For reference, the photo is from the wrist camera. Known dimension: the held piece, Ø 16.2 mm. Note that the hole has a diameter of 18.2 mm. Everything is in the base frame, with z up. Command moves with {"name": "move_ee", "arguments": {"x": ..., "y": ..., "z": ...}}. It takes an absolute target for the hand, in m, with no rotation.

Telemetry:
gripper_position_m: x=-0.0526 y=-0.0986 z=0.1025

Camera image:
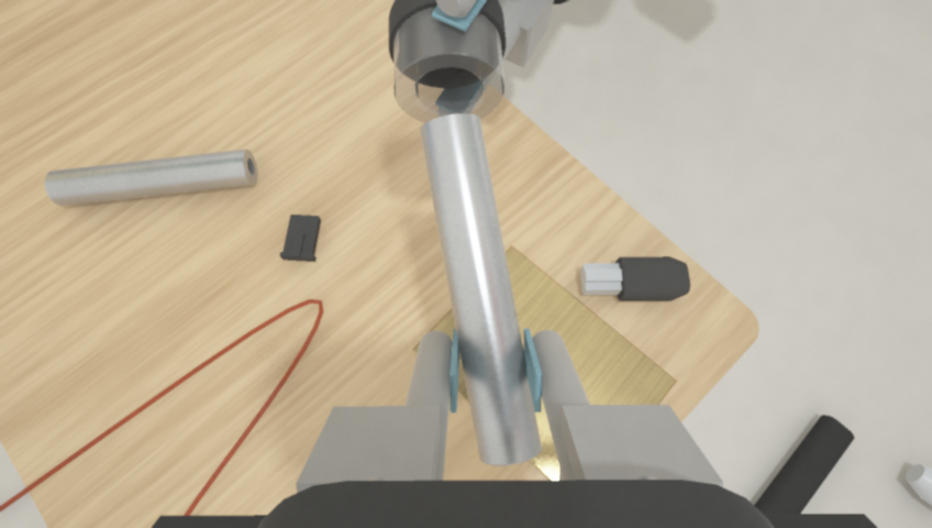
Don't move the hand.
{"name": "move_ee", "arguments": {"x": -0.0526, "y": -0.0986, "z": 0.1025}}
